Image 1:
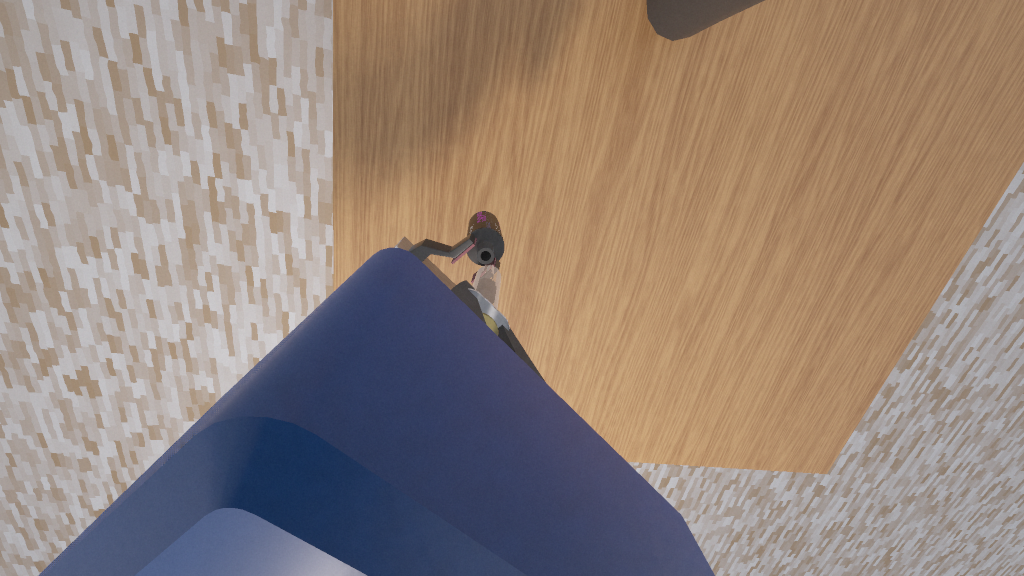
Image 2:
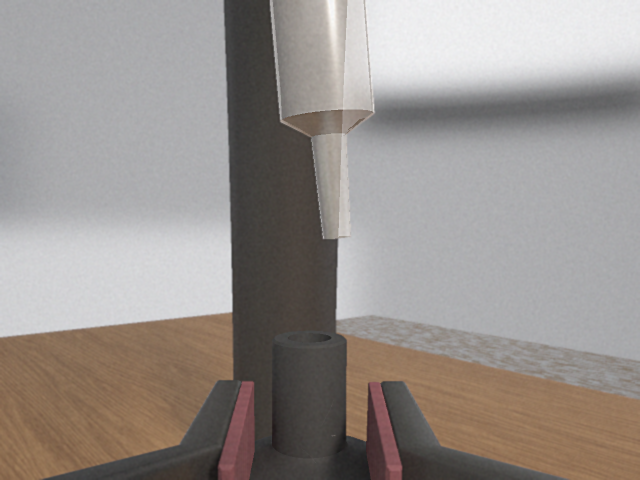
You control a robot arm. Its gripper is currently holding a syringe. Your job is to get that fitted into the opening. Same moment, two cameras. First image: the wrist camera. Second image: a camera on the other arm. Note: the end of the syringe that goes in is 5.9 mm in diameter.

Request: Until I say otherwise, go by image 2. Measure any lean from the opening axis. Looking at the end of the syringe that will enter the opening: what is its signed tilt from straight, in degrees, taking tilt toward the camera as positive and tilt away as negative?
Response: -2.9°
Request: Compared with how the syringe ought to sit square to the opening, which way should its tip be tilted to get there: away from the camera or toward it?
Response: Toward it
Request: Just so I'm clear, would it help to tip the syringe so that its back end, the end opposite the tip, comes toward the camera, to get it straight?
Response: No
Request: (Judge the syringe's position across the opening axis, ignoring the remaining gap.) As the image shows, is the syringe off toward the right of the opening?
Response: Yes
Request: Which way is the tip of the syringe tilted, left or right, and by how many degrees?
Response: Right, 4.9 degrees
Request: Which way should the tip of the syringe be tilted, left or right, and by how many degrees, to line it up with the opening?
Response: Left, 4.9 degrees
